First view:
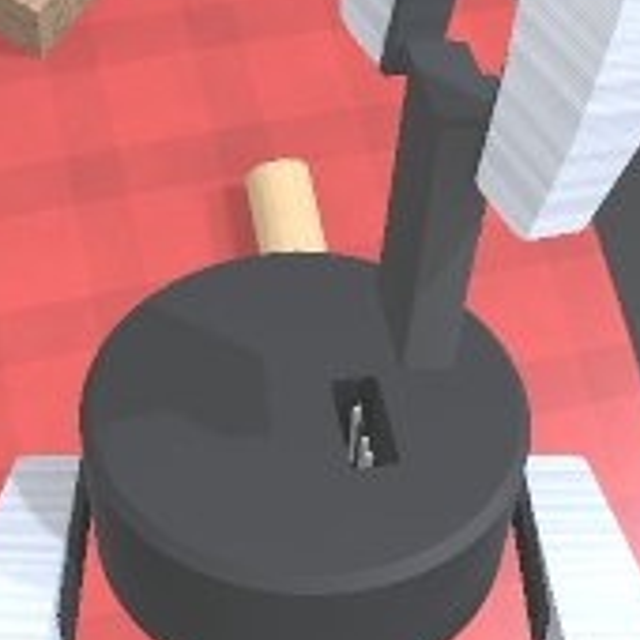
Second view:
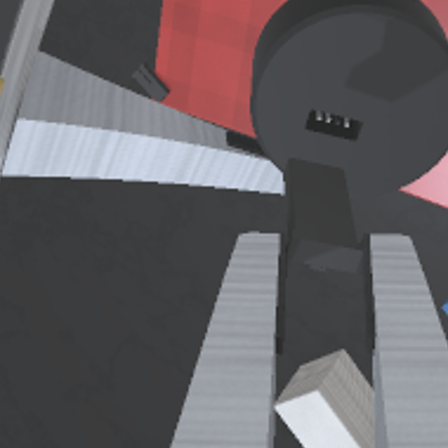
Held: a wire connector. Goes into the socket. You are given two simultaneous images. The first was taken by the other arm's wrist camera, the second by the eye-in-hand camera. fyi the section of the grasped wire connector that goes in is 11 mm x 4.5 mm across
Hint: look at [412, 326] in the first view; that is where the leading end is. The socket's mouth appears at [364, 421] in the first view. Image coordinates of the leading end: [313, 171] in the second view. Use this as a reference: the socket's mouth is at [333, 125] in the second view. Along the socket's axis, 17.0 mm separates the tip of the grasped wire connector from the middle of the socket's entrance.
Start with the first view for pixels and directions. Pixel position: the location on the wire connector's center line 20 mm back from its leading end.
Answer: [447, 130]
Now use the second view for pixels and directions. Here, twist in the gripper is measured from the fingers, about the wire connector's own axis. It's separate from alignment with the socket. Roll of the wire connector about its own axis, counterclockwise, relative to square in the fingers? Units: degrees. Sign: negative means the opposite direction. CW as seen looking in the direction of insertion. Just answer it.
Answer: -16.9
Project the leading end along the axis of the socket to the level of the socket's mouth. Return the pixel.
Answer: [310, 129]
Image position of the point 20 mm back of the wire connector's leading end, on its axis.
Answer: [322, 239]
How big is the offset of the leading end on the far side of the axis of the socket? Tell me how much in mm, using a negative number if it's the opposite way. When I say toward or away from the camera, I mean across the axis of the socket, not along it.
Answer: 0
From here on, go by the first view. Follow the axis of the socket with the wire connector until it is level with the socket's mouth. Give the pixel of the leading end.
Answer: [395, 453]
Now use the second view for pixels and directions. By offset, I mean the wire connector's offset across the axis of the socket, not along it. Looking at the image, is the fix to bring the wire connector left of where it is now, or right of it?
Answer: The fix is to bring it right.
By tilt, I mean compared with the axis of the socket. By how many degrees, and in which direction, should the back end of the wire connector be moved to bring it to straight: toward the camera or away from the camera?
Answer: 4.0°, toward the camera
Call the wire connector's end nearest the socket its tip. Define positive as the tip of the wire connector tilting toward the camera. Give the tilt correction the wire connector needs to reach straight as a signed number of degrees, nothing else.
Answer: -4.0
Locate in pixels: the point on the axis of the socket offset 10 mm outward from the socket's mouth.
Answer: [336, 149]
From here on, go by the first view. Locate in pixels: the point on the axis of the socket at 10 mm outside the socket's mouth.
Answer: [372, 349]
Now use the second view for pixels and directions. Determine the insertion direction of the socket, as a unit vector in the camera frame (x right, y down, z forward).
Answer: [-0.06, -0.61, 0.79]
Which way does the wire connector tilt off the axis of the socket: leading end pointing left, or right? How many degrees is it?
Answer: Left, 1.8°
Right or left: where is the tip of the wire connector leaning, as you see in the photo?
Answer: left
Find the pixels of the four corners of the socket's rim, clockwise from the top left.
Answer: [310, 109], [363, 122], [356, 141], [304, 129]
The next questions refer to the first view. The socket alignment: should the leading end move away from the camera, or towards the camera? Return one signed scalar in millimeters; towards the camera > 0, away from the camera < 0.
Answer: -4
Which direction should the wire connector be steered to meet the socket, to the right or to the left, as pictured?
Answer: It should be steered to the left.
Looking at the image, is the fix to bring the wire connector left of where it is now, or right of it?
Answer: The fix is to bring it left.
